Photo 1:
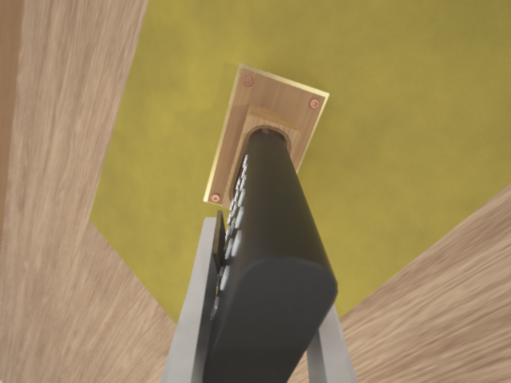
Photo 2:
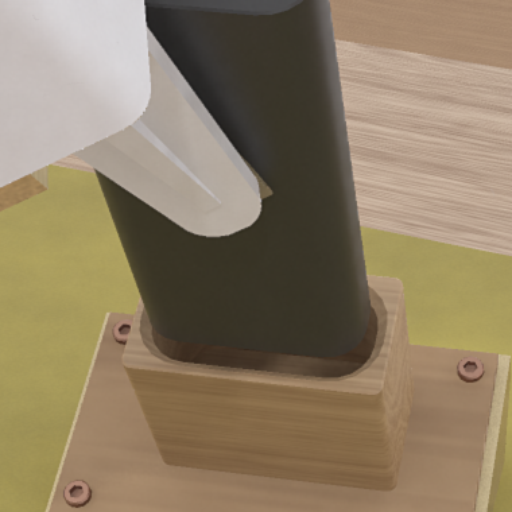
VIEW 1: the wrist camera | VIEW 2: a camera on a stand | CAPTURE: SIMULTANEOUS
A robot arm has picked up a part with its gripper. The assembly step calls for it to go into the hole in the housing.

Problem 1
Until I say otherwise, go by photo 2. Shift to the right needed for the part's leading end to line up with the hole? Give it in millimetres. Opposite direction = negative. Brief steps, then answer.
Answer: Leading end at [259, 309], hole at [262, 321]
Gap along the axis ≈ 4.0 mm
Pushed straight in, it lands at [262, 321]
Its miss has a component of 0.8 px to the left
Scale that way ≈ 5.06 px/mm
Offset = 0.8 / 5.06 = 0.2 mm
=> 0.2
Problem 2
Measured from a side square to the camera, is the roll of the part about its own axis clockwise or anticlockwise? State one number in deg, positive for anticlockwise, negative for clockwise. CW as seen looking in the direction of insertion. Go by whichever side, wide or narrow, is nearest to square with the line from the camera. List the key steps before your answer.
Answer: Across its leading end, its midline runs from [151, 298] to [368, 321]
Square to the camera, that would run from [150, 336] to [367, 283]
So it's rolled about 24° clockwise
=> -24
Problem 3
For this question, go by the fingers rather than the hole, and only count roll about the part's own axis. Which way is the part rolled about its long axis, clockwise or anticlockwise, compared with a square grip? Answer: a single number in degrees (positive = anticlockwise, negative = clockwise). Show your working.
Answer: Across its leading end, its midline runs from [151, 298] to [368, 321]
Square in the fingers, that would run from [148, 326] to [369, 293]
So it's rolled about 18° clockwise
=> -18
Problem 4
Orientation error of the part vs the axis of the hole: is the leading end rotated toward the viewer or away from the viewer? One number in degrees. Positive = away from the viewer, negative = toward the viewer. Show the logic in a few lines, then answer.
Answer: Leading end at [259, 309]
50 mm back along its center line: [218, 146]
If it were straight, that would be at [217, 145]
The difference has a component of 1.5 px toward the viewer
At about 4.59 px/mm, that's 1.5 / 4.59 = 0.3 mm
Its back end leans asin(0.3 / 50) = 0° that way
=> 0
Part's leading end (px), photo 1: [258, 175]
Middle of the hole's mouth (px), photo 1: [258, 172]
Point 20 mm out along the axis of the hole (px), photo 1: [259, 188]
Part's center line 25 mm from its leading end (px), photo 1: [259, 197]
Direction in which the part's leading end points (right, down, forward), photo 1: [-0.01, -0.43, 0.90]
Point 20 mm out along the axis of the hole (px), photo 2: [248, 262]
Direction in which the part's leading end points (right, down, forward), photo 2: [0.06, 0.50, 0.87]
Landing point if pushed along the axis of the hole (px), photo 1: [258, 172]
